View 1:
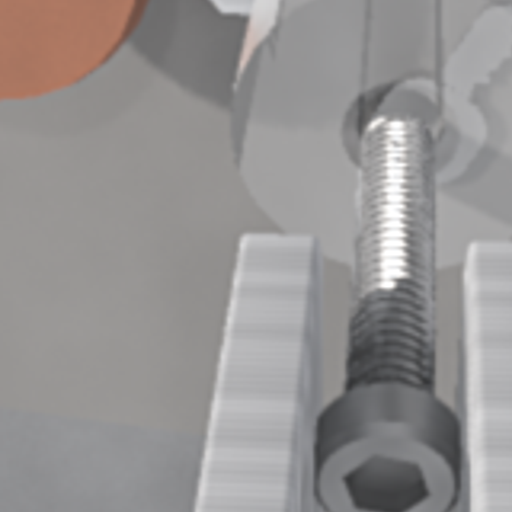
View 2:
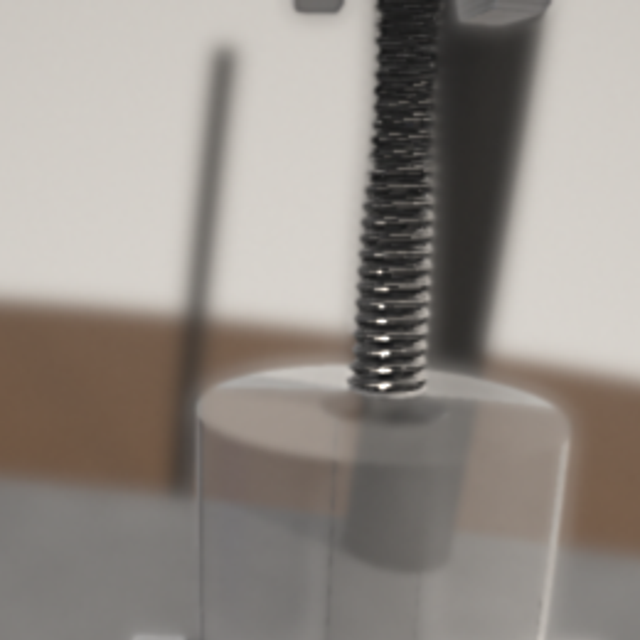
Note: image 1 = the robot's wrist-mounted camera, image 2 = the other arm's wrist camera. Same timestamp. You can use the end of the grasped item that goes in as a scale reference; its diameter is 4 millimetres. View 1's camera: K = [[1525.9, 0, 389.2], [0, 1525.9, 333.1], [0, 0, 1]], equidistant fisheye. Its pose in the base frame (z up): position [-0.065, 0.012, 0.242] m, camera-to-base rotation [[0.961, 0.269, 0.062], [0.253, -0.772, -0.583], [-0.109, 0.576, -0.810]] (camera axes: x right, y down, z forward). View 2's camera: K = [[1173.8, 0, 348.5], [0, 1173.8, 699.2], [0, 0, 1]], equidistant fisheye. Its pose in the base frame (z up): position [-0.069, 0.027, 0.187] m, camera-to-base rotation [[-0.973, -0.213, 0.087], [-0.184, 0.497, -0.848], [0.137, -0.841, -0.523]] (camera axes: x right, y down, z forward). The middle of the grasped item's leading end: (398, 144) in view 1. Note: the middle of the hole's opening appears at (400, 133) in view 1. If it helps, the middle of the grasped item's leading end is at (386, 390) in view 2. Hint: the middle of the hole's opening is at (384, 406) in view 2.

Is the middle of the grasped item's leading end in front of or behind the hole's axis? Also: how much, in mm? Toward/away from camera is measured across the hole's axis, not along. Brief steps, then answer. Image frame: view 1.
View 1: leading end at (398, 144), hole at (400, 133)
View 2: leading end at (386, 390), hole at (384, 406)
Let g be the gap along the axis, d the offset away from view 1's camera, and s the offset to the right in view 1
s ≈ -0.1 mm
In view 1 it looks 0.6 mm out along the axis: 0.51 g + 0.86 d = 0.6
In view 2 it looks 0.8 mm out along the axis: 0.97 g + 0.26 d - 0.02 s = 0.8
Solving: g = 0.8 mm, d = 0.2 mm
Answer: 0.2 mm behind
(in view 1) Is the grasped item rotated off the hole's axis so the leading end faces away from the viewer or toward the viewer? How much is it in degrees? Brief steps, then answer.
If it were straight, the grasped item would be seen about 31° from end-on
It's seen about 31° from end-on
Its tail end leans 31 - 31 = 0°
Answer: 0°
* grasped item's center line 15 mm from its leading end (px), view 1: (392, 316)
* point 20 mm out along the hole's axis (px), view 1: (393, 372)
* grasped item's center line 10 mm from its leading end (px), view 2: (398, 186)
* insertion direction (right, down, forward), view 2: [-0.04, 0.87, 0.49]
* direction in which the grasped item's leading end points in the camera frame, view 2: [-0.05, 0.87, 0.49]
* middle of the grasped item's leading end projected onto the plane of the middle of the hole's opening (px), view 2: (386, 405)
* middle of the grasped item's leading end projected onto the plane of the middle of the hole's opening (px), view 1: (398, 137)
